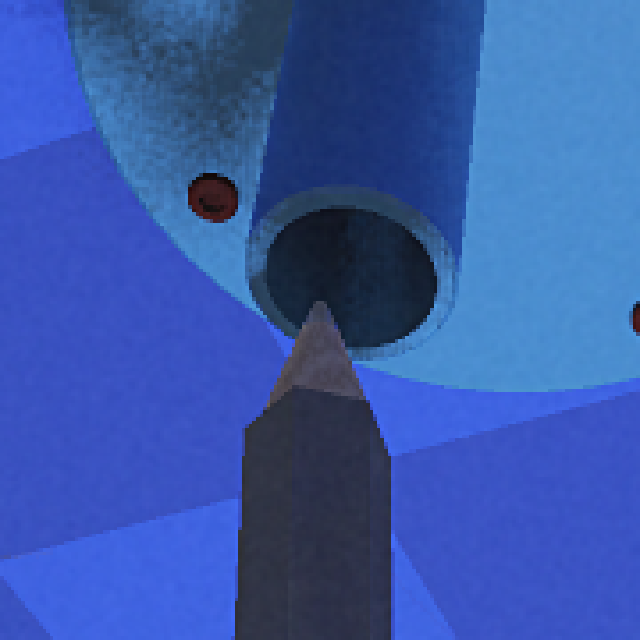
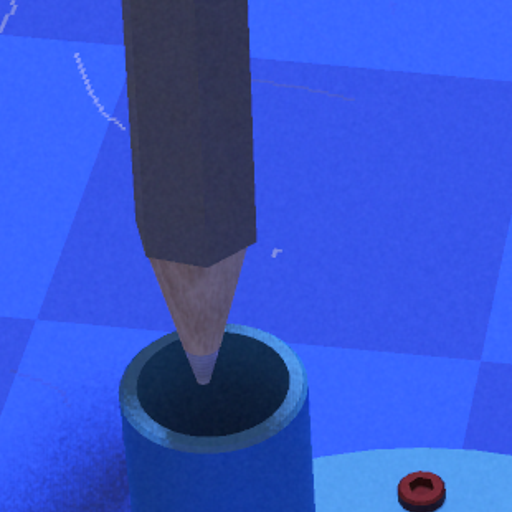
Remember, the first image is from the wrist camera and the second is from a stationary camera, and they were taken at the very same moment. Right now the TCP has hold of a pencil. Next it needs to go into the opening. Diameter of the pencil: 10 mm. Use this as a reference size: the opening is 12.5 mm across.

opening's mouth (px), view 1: (351, 279)
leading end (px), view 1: (320, 306)
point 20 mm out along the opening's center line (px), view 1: (323, 470)
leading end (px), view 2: (203, 380)
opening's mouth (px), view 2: (213, 383)
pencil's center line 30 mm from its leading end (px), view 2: (187, 71)
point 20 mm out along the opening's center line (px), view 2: (198, 200)
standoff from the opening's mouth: 2.3 mm
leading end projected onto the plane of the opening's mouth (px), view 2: (205, 401)
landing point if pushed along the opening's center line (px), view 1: (323, 285)

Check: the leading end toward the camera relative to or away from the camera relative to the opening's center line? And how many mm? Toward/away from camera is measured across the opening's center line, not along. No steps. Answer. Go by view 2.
toward, 2.0 mm

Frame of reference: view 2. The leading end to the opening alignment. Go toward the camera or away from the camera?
away

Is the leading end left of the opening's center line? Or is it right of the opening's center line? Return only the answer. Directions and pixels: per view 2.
left

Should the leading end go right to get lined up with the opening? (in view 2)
yes

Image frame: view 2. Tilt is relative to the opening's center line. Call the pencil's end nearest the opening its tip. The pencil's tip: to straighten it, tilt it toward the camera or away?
Away, by 5°.

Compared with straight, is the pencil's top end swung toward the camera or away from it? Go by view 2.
The top end is swung away from the camera.

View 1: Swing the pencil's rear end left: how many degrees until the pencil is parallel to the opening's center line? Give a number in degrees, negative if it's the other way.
5

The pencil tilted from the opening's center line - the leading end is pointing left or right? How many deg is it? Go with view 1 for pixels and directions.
left, 5°

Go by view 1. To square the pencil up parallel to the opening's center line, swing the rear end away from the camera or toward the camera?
away

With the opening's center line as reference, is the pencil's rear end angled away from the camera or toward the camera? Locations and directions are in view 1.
toward
